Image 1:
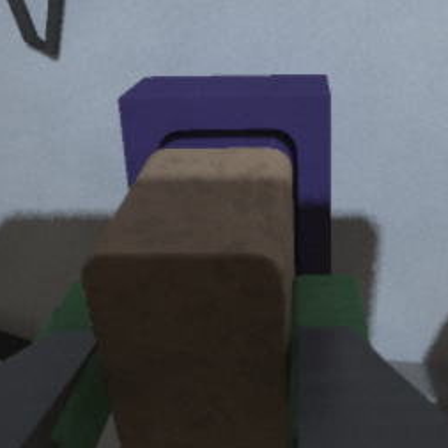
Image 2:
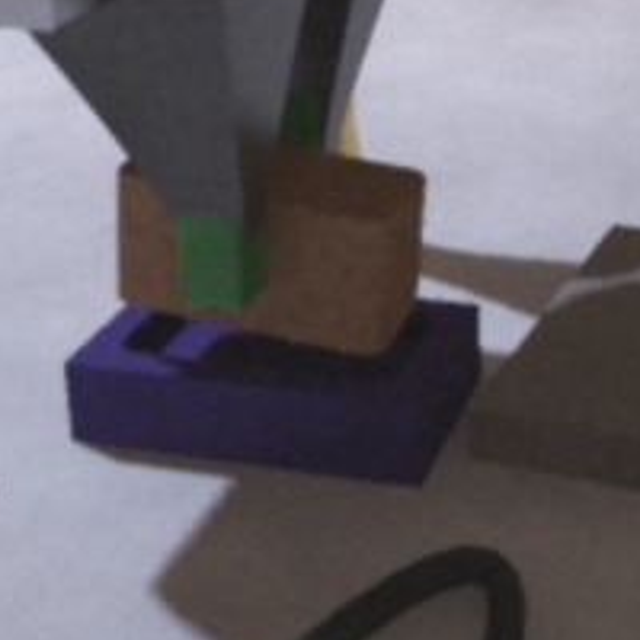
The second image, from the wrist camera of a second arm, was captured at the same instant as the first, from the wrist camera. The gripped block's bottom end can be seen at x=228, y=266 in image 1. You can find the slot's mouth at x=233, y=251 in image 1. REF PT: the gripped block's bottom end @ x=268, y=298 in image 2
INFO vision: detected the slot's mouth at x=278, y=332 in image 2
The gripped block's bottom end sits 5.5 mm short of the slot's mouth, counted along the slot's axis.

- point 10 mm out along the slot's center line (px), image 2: x=274, y=272
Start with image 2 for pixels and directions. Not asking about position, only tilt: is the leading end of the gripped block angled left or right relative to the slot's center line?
left
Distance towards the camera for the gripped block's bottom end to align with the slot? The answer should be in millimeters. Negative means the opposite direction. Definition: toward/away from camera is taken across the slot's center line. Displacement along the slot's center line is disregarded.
0.5
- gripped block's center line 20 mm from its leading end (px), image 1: x=200, y=393
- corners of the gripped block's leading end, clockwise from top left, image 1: x=144, y=147, x=291, y=146, x=297, y=363, x=177, y=363
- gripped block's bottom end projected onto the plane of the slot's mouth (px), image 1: x=233, y=245
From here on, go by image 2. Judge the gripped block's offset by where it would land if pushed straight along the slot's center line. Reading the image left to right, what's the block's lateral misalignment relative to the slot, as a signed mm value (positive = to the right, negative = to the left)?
-1.1 mm
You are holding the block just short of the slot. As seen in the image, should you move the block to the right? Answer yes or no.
Yes
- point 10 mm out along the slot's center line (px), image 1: x=224, y=293
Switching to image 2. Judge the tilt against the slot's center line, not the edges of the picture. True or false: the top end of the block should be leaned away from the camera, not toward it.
True
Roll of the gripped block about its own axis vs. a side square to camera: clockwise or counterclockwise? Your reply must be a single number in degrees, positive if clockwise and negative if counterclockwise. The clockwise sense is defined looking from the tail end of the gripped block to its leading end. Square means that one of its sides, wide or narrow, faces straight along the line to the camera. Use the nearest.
21
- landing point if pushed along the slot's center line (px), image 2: x=270, y=331
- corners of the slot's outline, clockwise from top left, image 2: x=112, y=350, x=177, y=287, x=437, y=315, x=393, y=383
